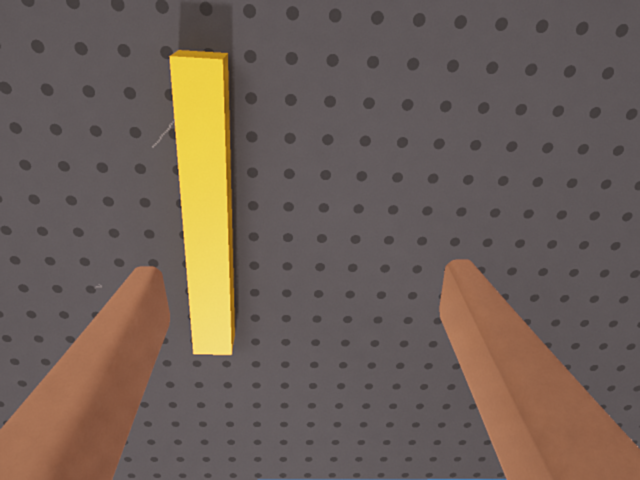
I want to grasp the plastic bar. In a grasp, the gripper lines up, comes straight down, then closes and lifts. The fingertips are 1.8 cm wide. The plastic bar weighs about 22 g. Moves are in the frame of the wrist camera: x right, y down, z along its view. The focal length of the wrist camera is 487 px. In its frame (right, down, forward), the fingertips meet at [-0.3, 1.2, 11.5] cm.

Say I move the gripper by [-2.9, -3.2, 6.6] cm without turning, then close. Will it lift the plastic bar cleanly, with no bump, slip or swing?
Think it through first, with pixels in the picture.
Open fingertips: [143, 188] and [320, 185]
Their height above the table: 0.5 cm
Way in: clear.
The fingers overlap it by 0.8 cm from their tips.
Width at the pads: 1.7 cm
Once gripped, the pads press on it head-on.
Weight: about 22 g
Center of mass: [208, 222], 1.4 cm horizontally from the middle of where it's gripped
The pads can hold that.
Answer: Yes
